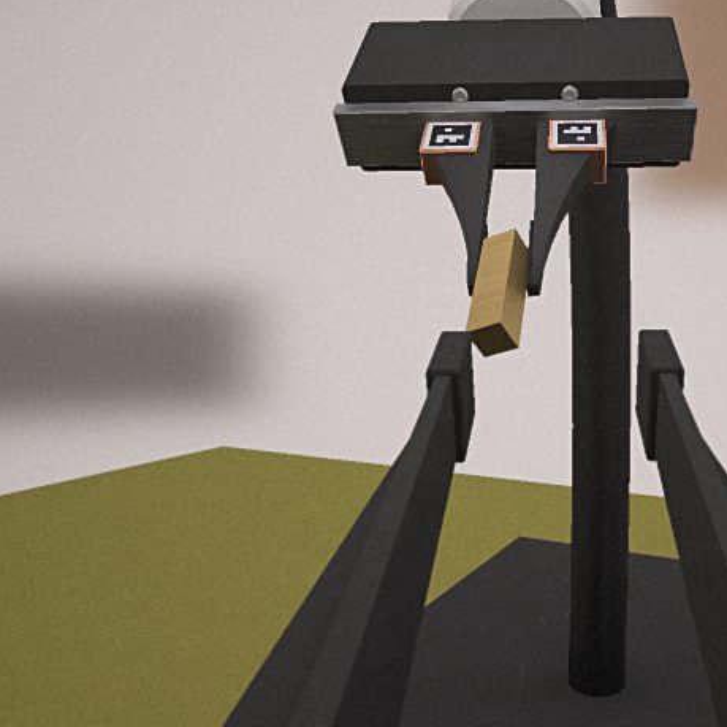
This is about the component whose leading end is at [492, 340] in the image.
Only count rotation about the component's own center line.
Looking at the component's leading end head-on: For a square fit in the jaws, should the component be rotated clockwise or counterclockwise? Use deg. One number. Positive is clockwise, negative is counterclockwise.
24
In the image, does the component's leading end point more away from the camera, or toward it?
Toward
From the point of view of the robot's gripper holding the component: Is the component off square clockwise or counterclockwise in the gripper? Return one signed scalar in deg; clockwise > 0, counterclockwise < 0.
24
